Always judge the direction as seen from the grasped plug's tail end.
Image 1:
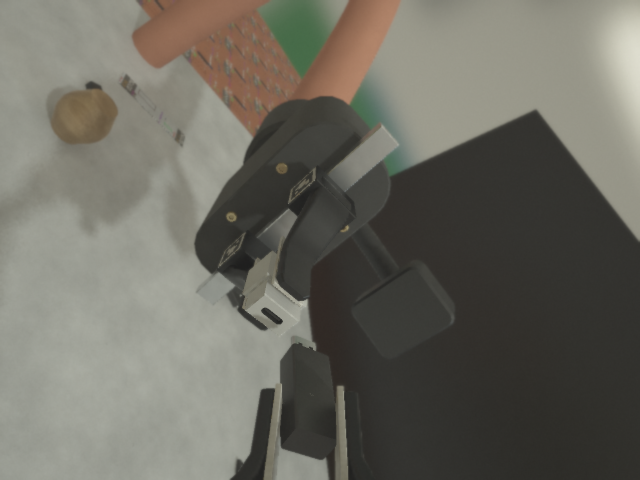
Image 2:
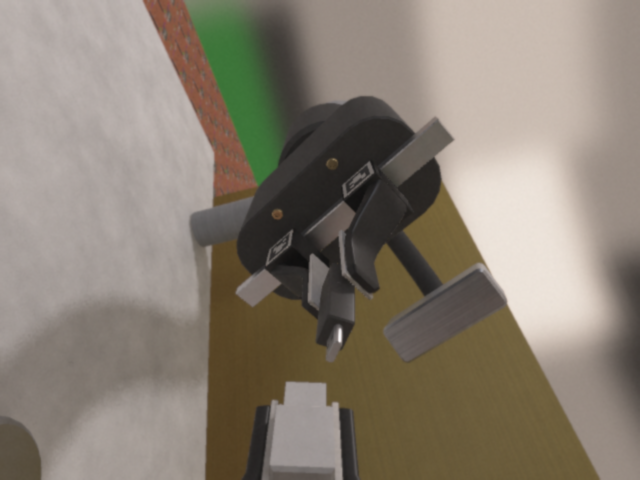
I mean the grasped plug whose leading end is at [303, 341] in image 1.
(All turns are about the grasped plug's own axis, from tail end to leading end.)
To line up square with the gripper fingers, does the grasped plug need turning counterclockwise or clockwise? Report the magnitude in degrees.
28.7° counterclockwise
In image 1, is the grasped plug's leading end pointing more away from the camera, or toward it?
away
